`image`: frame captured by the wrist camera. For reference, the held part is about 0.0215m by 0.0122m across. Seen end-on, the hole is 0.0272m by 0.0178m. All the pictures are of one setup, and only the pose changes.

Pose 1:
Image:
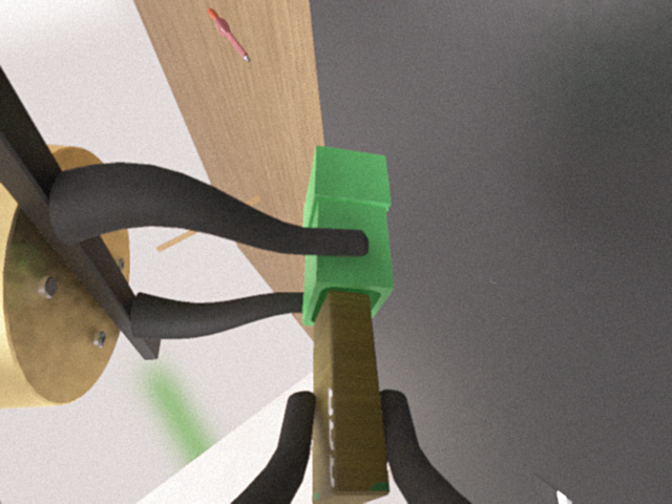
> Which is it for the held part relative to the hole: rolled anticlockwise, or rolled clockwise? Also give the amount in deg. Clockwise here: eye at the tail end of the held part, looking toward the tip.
clockwise, 4°

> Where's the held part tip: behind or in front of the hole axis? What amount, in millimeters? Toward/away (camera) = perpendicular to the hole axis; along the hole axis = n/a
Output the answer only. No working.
in front, 1.8 mm

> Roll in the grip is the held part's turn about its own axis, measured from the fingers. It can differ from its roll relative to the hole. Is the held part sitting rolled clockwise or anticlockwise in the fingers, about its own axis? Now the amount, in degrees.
clockwise, 17°

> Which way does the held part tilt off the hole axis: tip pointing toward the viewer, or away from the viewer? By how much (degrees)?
away, 6°
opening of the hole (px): (343, 308)

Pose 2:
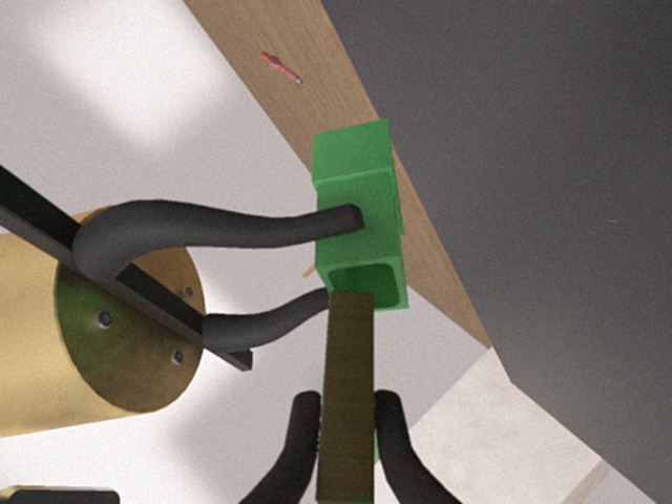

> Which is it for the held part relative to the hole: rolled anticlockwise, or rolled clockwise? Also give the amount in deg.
clockwise, 13°

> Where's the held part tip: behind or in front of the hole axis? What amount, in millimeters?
behind, 4.7 mm

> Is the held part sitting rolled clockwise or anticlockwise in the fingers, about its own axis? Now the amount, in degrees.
0°

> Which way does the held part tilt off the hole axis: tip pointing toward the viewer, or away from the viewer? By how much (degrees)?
toward, 1°
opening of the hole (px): (366, 289)

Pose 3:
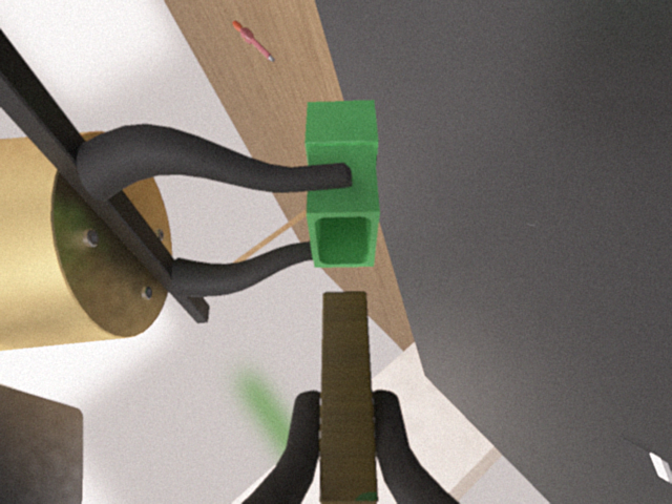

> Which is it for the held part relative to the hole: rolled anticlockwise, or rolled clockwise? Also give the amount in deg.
0°

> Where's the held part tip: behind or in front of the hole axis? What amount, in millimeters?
0.0 mm

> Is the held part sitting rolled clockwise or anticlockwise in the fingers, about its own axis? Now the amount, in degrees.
0°

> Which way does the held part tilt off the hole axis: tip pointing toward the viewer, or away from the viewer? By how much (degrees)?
0°
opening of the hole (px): (343, 242)

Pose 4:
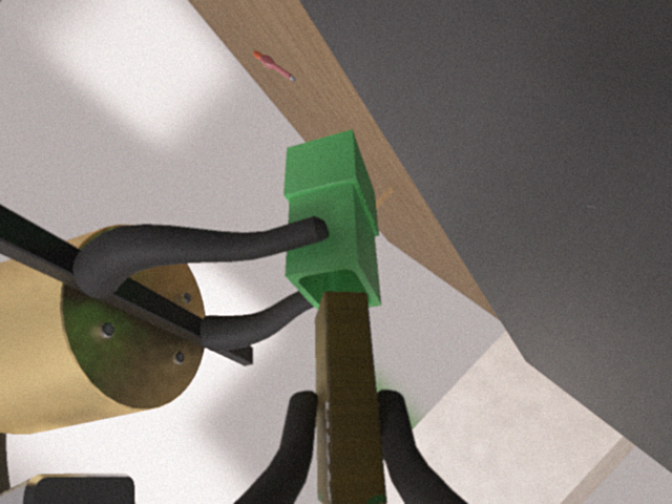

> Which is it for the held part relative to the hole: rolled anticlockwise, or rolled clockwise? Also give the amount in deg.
clockwise, 28°

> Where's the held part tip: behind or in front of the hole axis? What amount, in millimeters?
in front, 5.8 mm

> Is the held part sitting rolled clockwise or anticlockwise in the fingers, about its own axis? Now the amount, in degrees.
clockwise, 12°

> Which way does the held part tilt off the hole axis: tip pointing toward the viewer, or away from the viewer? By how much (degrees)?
toward, 2°
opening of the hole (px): (337, 292)

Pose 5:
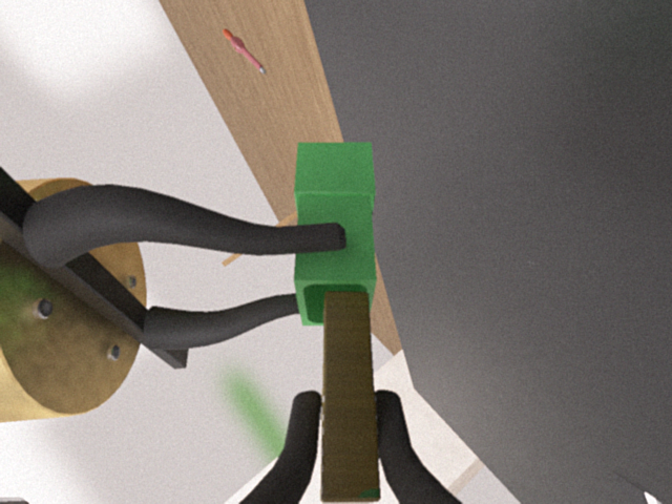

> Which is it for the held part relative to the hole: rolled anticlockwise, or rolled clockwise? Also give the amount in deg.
clockwise, 3°

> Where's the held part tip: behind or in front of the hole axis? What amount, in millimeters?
behind, 0.4 mm

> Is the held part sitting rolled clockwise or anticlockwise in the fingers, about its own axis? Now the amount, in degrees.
clockwise, 5°

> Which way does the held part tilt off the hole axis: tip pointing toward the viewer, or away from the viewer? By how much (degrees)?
away, 2°
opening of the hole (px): (335, 305)
